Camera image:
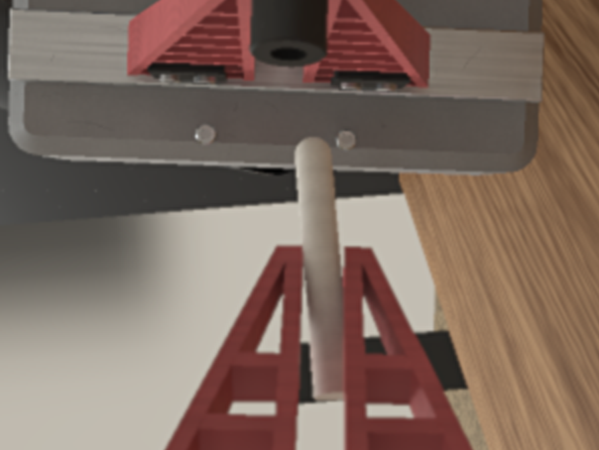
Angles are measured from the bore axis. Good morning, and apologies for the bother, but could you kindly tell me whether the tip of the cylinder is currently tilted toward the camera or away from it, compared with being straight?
Away
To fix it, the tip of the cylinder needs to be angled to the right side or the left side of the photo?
It needs to be angled to the right side.
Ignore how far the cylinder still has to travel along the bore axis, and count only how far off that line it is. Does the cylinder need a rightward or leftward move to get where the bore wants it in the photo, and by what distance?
Leftward, 3.7 mm
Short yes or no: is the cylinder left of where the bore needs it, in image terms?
No
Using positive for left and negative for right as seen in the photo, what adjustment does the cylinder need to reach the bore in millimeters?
+3.7 mm
